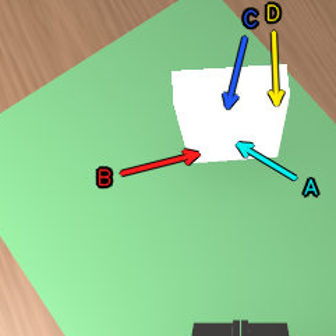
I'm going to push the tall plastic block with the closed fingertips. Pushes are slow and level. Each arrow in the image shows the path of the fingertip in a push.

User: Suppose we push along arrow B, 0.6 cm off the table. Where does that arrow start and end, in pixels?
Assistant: From [122, 173] to [197, 154]

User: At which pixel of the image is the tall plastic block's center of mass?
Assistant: [231, 120]

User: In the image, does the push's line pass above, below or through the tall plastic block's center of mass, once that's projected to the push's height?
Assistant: Through it

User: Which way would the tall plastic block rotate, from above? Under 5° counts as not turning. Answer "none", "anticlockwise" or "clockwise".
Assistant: none
